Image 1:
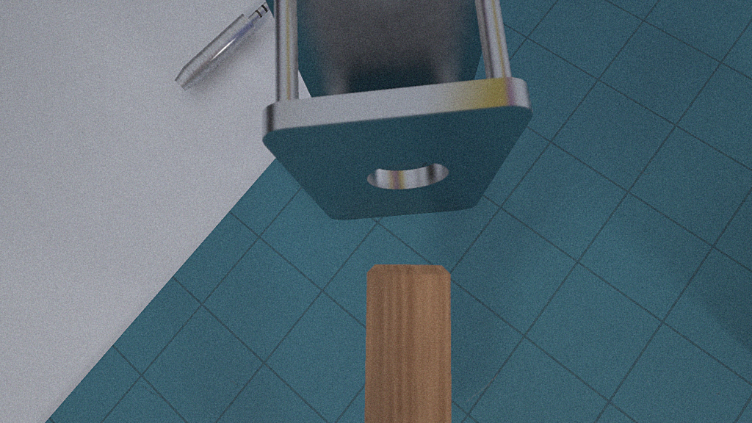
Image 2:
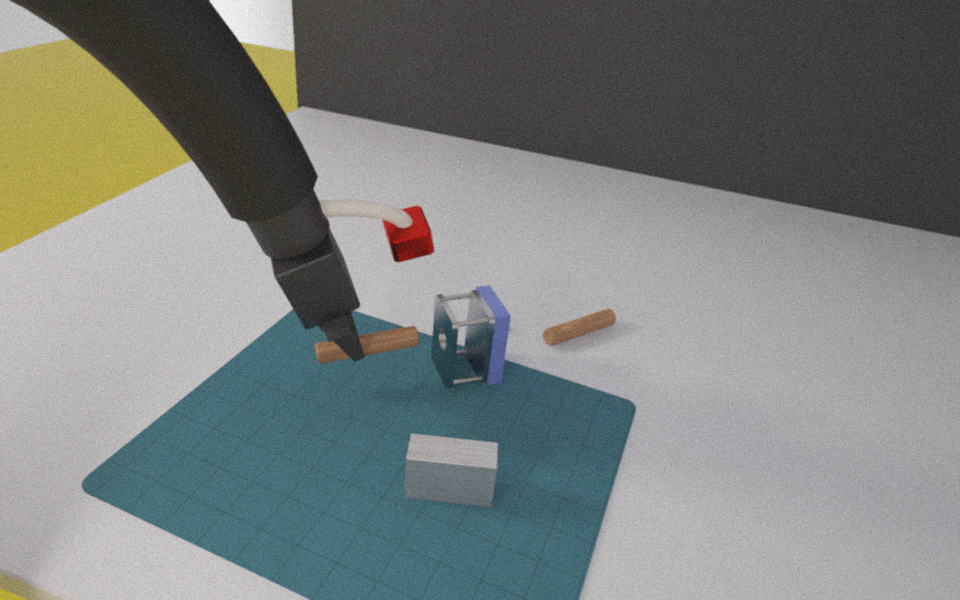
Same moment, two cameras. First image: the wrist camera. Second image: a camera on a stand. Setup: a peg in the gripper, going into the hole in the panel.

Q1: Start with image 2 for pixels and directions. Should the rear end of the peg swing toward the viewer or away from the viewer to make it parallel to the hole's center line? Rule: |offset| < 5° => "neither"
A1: toward

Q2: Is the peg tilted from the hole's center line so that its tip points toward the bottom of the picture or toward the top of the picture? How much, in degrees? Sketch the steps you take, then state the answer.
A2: Tip at (417, 335)
50 mm back along its center line: (366, 344)
If it were straight, that would be at (366, 342)
The difference has a component of 1.9 px toward the bottom of the picture
At about 1.05 px/mm, that's 1.9 / 1.05 = 1.8 mm
Its rear end leans asin(1.8 / 50) = 2° that way, so its tip points toward the top of the picture
=> up, 2°

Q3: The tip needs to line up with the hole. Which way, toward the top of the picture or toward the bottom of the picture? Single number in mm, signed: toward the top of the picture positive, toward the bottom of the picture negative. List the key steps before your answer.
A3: Tip at (417, 335), hole at (442, 339)
Gap along the axis ≈ 25.4 mm
Pushed straight in, it lands at (442, 331)
Its miss has a component of 7.3 px toward the top of the picture
Scale that way ≈ 1.01 px/mm
Offset = 7.3 / 1.01 = 7.2 mm
=> -7.2

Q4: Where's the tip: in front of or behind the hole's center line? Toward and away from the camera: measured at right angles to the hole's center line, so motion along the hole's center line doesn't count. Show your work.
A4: Image 2: tip at (417, 335), hole at (442, 339)
Image 1: tip at (408, 264), hole at (407, 176)
Let g be the gap along the axis, d the offset away from image 2's camera, and s the offset downward in image 2
s ≈ -7.3 mm
In image 2 it looks 23.4 mm out along the axis: 0.96 g + 0.28 d = 23.4
In image 1 it looks -1.8 mm across the axis (right is positive): -0.8 d + 0.6 s = -1.8
Solving: g = 25.3 mm, d = -3.2 mm
=> in front

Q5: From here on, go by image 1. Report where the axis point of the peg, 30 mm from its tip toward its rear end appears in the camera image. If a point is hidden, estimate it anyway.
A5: (407, 391)

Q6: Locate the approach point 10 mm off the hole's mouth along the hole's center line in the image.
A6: (410, 211)

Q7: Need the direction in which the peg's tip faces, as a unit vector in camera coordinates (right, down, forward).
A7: [0.01, -0.99, 0.11]

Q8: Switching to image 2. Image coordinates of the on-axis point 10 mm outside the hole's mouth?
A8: (432, 340)

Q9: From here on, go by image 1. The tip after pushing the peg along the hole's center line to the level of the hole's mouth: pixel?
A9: (400, 168)

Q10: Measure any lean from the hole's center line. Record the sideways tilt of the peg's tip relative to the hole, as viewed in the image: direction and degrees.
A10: Right, 5°

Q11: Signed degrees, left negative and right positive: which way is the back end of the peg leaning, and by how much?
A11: -5°
